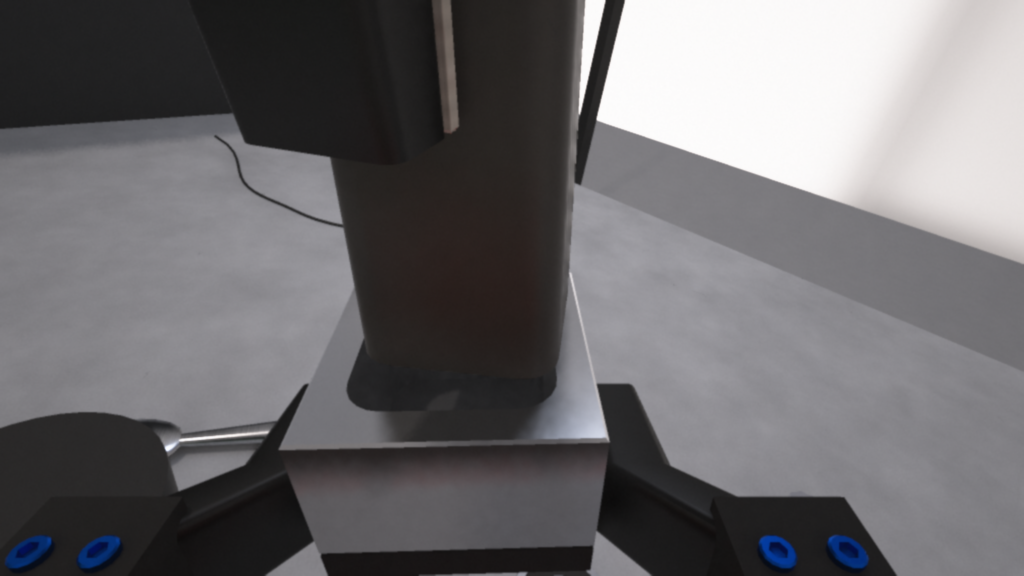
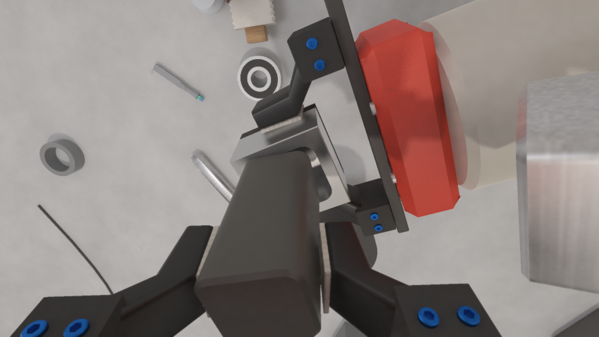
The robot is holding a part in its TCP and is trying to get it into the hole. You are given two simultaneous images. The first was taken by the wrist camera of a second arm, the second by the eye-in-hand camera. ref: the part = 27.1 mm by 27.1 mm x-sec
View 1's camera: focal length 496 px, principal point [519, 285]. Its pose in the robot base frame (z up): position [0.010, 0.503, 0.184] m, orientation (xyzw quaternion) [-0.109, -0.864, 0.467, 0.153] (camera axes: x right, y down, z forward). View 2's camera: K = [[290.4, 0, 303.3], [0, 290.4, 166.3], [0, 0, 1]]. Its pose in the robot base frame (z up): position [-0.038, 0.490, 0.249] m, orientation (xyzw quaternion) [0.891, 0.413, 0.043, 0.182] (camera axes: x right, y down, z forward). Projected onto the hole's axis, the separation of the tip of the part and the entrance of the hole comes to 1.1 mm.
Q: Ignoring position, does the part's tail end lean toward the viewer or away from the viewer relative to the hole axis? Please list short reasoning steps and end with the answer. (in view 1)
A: Tip at [476, 321]
30 mm back along its center line: [466, 122]
If it were straight, that would be at [465, 124]
The difference has a component of 2.8 px away from the viewer
At about 2.15 px/mm, that's 2.8 / 2.15 = 1.3 mm
Its tail end leans asin(1.3 / 30) = 2° that way, so its tip points toward the viewer
Answer: Away
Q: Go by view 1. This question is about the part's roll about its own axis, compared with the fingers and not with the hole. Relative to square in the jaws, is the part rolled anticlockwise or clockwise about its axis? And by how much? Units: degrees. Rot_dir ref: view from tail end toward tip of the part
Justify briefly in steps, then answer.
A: Across its tip, its midline runs from [399, 314] to [555, 328]
Square in the fingers, that would run from [407, 305] to [552, 338]
So it's rolled about 12° anticlockwise
Answer: Anticlockwise, 12°
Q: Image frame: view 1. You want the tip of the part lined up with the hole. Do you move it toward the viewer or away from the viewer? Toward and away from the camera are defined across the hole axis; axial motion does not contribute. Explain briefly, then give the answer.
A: View 1: tip at [476, 321], hole at [457, 339]
View 2: tip at [283, 181], hole at [292, 182]
Let g be the gap along the axis, d the offset away from view 1's camera, and s the offset to the right in view 1
s ≈ 3.0 mm
In view 1 it looks 2.5 mm out along the axis: 0.78 g + 0.62 d - 0.02 s = 2.5
In view 2 it looks -4.0 mm across the axis (right is positive): -0.84 d - 0.55 s = -4.0
Solving: g = 1.1 mm, d = 2.8 mm
Answer: Toward
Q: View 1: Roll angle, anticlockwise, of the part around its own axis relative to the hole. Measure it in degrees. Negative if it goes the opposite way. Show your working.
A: Across its tip, its midline runs from [399, 314] to [555, 328]
Matched to the hole, that would run from [395, 322] to [555, 320]
So it's rolled about 11° clockwise
Answer: -11
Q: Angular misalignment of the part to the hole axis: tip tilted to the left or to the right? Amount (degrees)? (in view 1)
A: 0°
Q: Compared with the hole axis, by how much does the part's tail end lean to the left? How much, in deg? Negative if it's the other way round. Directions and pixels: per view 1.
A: 0
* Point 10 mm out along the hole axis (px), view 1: [452, 283]
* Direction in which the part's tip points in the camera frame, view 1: [0.00, 0.86, 0.50]
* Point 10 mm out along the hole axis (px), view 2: [291, 196]
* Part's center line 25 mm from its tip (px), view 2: [276, 221]
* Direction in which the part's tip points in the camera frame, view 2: [0.04, -0.50, 0.86]
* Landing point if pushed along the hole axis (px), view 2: [283, 180]
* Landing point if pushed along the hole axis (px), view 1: [476, 326]
